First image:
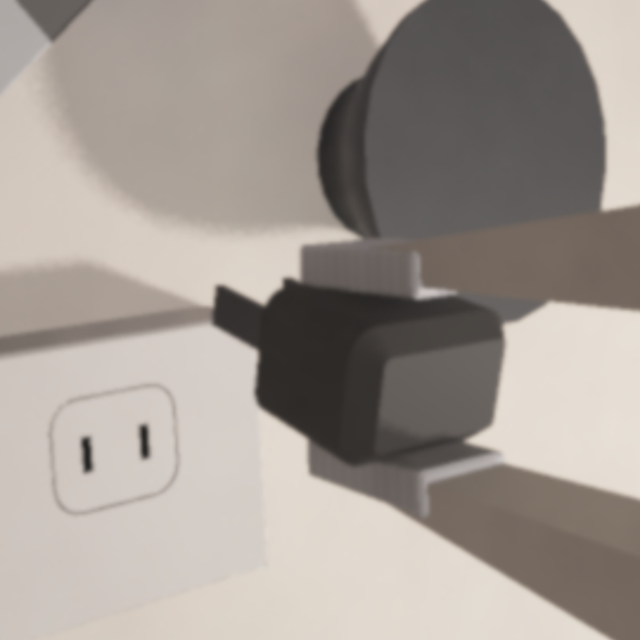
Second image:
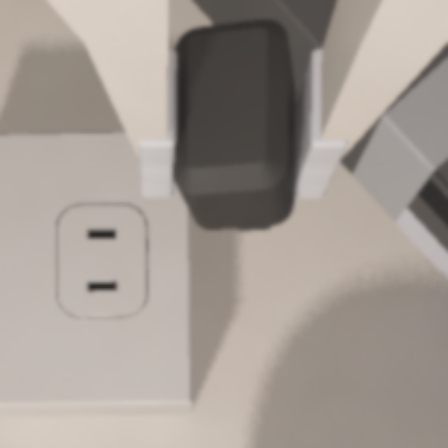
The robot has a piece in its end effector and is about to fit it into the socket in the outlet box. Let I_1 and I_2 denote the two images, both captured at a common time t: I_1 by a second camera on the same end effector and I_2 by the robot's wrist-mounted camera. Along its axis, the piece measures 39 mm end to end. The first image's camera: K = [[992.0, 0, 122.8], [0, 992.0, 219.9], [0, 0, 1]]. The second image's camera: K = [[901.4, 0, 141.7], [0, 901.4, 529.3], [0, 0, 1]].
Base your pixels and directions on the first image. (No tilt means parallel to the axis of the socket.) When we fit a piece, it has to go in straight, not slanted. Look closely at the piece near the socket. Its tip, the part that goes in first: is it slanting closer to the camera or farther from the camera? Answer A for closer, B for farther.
A
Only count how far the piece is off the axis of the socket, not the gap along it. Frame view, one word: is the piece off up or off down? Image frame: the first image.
up
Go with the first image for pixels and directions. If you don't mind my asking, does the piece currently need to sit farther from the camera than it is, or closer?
farther
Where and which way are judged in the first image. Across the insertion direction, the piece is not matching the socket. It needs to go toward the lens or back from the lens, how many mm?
Back from the lens, 11 mm.
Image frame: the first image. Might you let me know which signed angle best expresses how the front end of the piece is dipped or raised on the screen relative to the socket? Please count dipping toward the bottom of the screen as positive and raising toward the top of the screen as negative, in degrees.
-11°
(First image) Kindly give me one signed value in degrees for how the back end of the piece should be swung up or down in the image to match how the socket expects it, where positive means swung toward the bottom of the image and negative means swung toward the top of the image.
-11°
